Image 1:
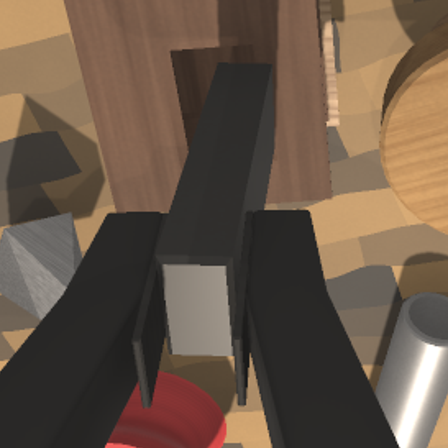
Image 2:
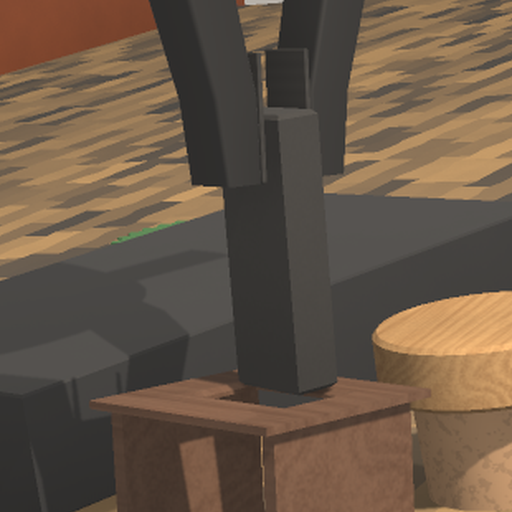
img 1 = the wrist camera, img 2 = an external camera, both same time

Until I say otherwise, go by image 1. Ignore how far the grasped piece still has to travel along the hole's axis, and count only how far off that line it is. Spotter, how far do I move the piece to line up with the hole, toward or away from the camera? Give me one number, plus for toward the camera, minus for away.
-1.6 mm
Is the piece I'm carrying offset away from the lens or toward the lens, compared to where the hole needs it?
It's offset toward the lens.
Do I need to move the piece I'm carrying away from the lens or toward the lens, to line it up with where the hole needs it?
I need to move it away from the lens.
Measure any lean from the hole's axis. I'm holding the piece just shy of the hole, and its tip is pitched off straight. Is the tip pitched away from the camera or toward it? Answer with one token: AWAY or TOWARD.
TOWARD
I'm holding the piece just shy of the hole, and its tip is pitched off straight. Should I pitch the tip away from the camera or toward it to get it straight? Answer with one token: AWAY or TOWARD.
AWAY
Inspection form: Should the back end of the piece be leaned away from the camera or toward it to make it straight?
The back end should be leaned 2° toward the camera.
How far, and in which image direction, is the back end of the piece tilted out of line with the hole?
3° to the left
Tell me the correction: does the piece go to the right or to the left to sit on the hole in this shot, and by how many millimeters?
To the left, 5.0 millimeters
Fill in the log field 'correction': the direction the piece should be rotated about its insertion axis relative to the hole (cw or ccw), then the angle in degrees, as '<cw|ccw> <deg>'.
ccw 4
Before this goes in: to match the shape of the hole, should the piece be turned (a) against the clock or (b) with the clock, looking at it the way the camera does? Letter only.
a
